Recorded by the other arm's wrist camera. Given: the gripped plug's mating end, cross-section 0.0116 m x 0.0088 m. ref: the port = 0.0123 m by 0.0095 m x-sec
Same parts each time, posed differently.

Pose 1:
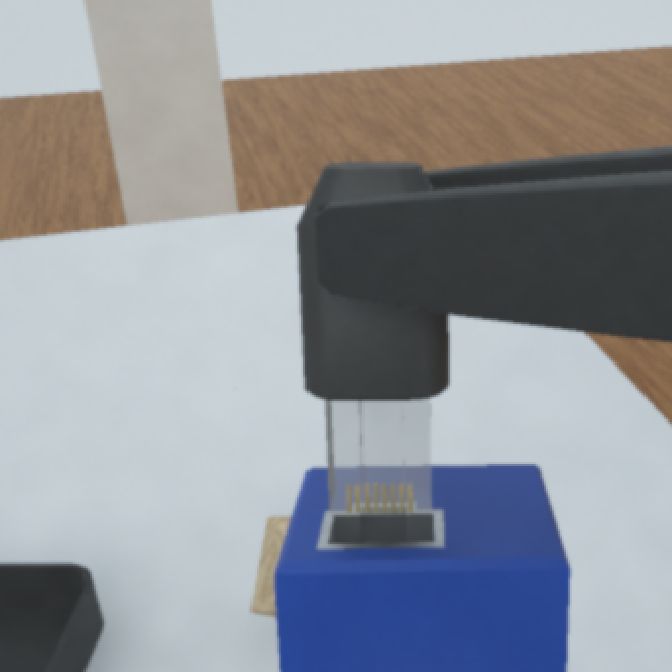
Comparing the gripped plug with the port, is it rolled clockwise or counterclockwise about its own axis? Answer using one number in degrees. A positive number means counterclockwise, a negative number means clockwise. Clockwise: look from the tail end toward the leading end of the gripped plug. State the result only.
0
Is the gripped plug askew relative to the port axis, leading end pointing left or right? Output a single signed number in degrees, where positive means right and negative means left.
0

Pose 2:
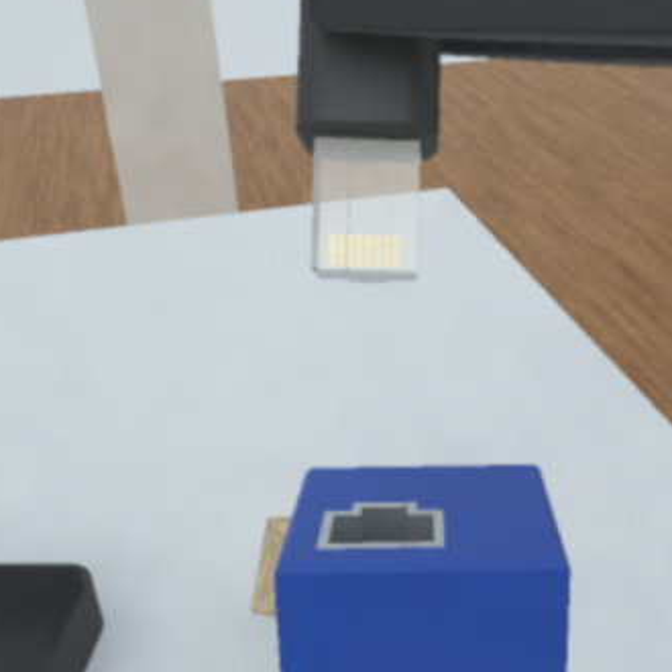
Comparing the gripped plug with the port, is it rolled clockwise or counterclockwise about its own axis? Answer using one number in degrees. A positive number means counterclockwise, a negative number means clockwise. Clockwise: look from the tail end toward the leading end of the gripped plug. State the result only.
0
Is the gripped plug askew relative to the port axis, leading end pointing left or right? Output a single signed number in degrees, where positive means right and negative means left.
-3

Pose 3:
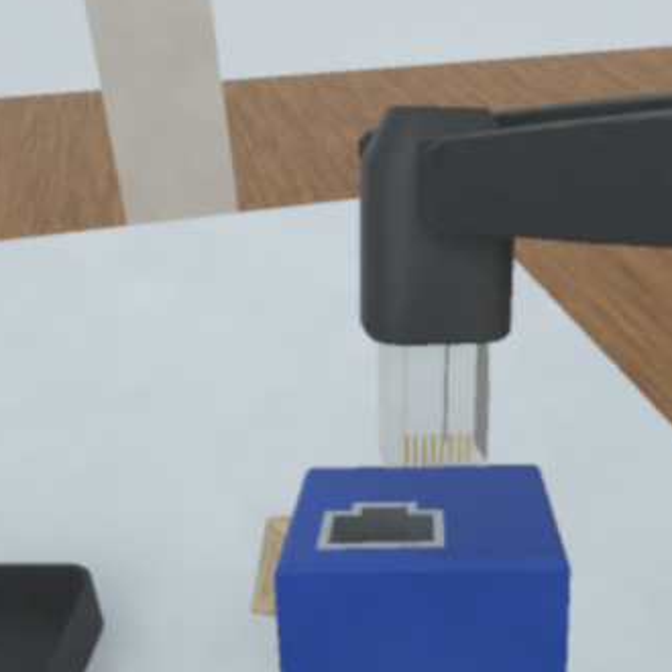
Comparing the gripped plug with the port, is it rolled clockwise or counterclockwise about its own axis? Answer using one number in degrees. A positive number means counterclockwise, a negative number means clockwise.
11
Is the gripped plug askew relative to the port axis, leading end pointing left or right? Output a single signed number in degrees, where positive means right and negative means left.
-2

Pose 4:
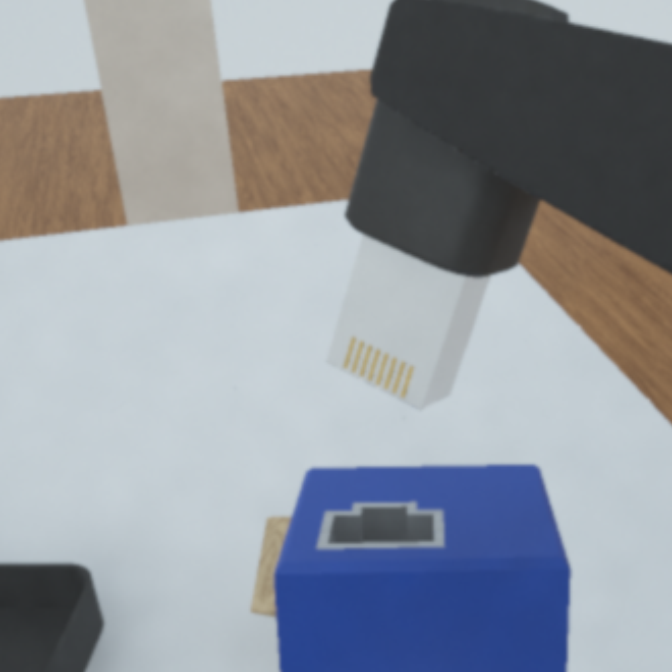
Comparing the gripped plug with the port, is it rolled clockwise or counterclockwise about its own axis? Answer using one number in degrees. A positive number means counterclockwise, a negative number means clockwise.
-28
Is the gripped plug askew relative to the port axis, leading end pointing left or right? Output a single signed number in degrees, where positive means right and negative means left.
-17

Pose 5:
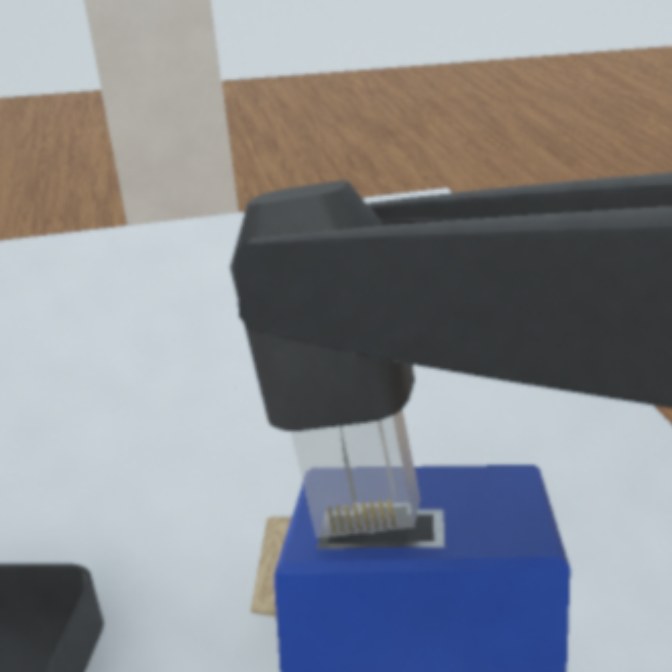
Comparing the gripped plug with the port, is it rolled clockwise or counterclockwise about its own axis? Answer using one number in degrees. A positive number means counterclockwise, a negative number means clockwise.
-6
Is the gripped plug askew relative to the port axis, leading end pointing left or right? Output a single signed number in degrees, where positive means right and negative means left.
9

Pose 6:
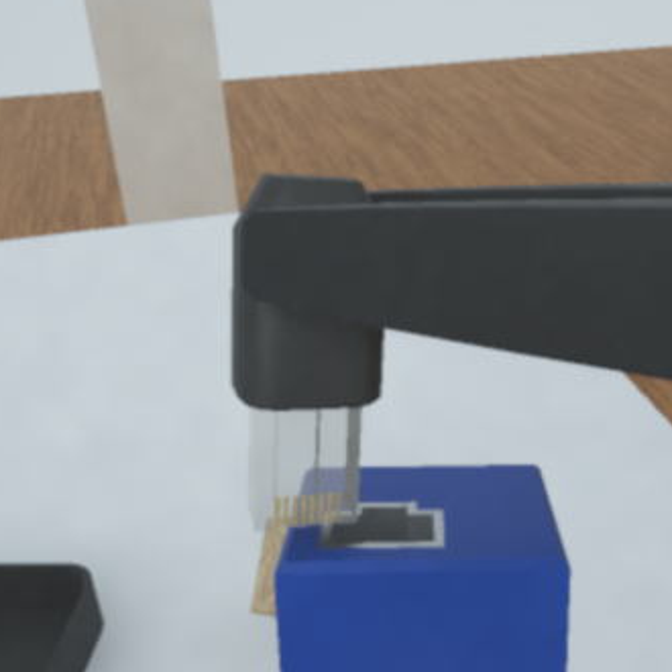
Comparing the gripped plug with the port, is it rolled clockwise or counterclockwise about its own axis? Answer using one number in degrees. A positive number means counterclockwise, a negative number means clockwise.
18
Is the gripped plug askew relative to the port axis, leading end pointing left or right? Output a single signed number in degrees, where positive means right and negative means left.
-4

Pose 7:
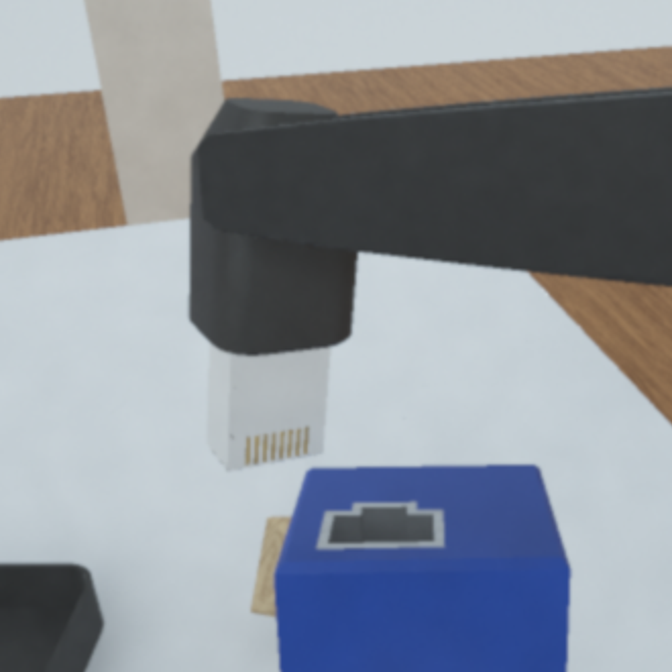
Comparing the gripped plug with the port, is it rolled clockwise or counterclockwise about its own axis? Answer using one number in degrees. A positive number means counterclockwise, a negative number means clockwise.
32
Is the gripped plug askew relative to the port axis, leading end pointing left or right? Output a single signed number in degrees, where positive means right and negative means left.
-6

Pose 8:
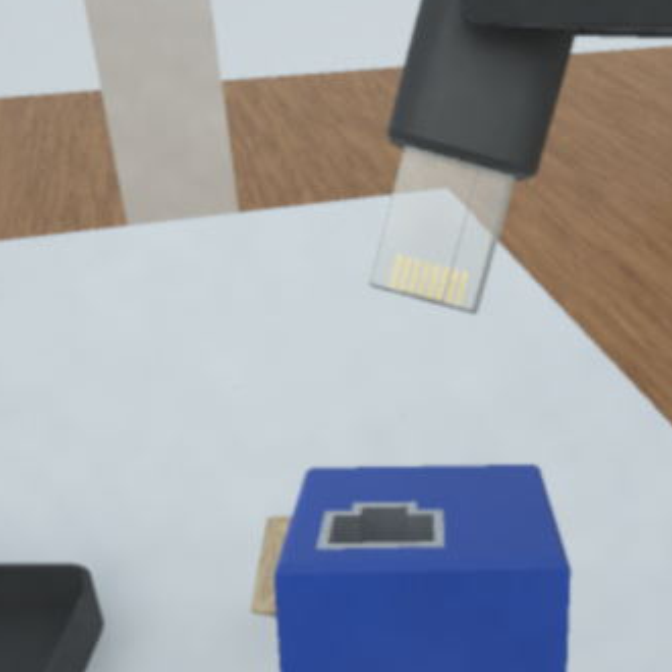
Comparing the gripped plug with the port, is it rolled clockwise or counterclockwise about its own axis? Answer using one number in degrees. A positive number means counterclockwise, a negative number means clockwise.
1
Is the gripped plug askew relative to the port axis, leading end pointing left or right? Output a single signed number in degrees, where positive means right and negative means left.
-16
